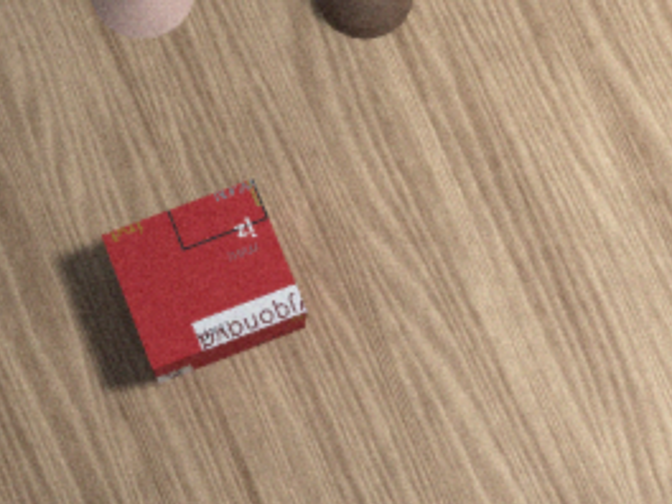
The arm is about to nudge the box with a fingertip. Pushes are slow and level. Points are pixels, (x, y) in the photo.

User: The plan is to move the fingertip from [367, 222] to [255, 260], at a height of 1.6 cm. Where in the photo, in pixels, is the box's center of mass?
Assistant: [205, 282]

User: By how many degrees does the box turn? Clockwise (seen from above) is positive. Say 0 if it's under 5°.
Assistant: 0
